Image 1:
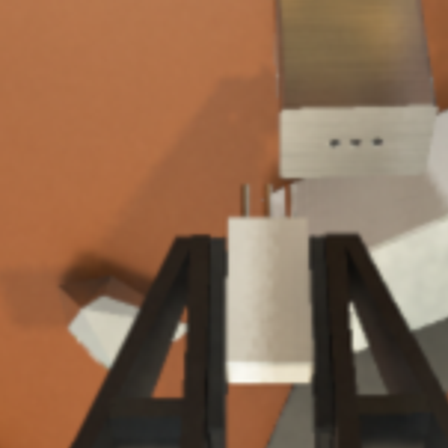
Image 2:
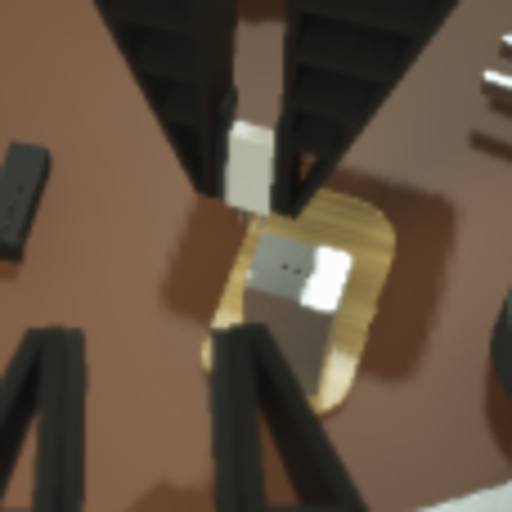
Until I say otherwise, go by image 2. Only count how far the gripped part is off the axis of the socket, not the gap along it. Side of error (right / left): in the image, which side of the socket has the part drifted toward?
Left
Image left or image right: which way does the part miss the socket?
Image left
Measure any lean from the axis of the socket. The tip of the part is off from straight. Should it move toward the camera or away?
away
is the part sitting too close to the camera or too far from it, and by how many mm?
too far from the camera, 4.7 mm
